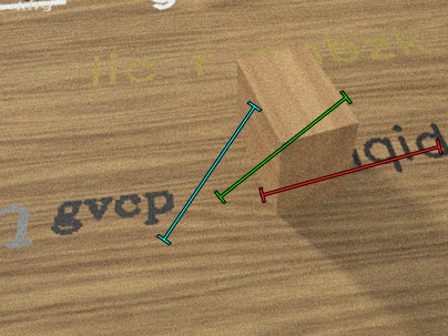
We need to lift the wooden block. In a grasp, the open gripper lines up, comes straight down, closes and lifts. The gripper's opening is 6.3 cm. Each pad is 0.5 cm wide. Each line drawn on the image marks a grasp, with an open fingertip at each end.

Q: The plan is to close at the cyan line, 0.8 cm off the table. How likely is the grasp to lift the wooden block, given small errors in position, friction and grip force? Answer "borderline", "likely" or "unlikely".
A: unlikely
